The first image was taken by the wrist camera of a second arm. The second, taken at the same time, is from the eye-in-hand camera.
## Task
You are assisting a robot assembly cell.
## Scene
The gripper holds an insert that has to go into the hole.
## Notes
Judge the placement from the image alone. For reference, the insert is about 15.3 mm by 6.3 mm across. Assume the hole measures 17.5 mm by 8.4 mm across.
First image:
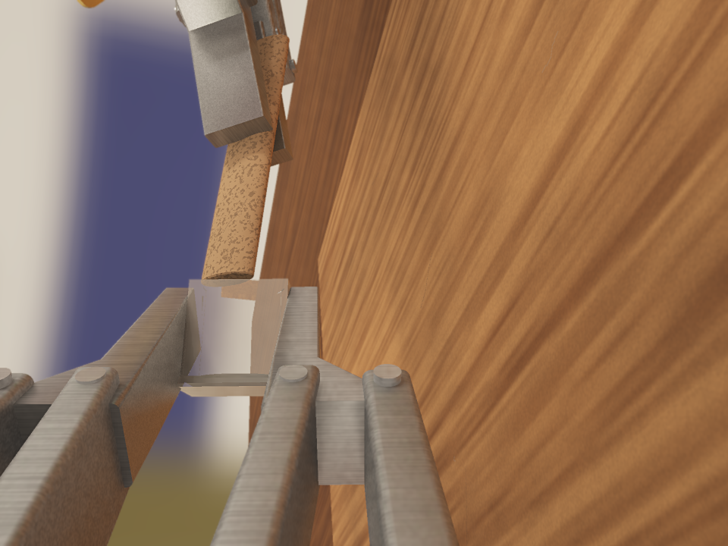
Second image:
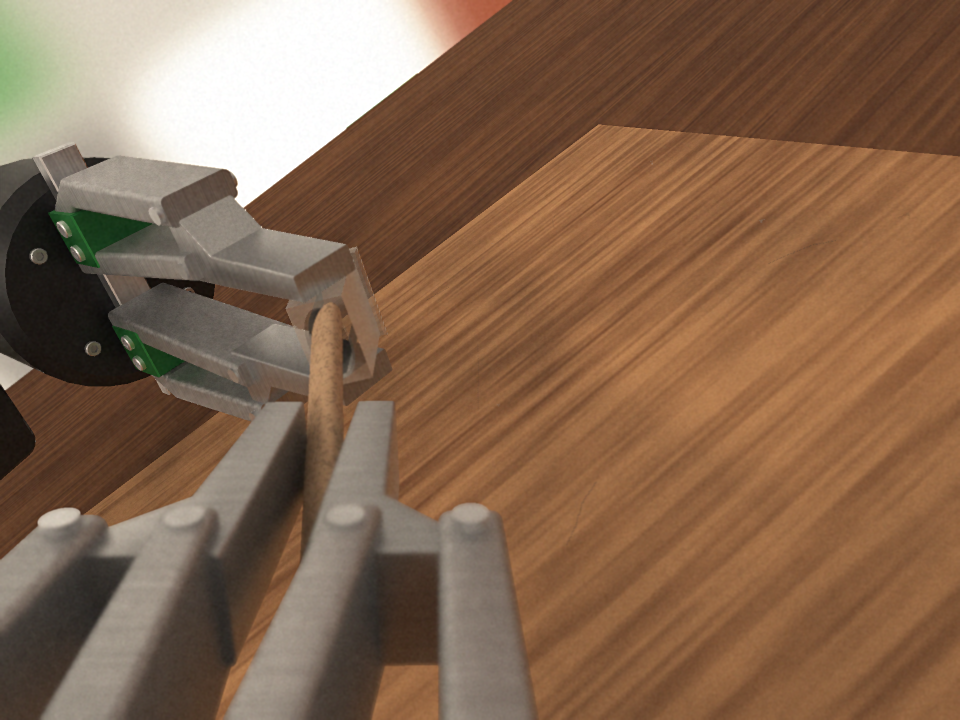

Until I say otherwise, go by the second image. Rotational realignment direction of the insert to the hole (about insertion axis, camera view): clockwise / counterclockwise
counterclockwise

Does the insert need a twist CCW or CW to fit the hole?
It needs a 28.9° twist CCW.

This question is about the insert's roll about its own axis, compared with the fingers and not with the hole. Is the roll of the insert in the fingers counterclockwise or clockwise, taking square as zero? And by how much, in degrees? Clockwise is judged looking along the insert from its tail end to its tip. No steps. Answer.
15.5° clockwise
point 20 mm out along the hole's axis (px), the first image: [248, 211]
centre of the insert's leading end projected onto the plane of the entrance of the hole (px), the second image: [328, 326]
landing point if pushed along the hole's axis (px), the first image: [226, 289]
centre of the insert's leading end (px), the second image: [326, 331]
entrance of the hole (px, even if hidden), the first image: [244, 288]
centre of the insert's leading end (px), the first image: [226, 280]
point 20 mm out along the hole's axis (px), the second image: [316, 392]

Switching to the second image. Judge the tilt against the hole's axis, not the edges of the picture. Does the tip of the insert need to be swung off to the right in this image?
Yes.

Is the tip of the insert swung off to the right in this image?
No.
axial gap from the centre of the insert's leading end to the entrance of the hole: 2.4 mm
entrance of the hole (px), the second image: [330, 344]

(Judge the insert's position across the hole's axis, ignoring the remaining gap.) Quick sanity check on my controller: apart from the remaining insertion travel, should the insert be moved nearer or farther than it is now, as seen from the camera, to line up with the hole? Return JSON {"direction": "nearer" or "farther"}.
{"direction": "farther"}
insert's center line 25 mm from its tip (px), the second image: [325, 396]
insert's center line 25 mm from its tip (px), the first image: [242, 192]
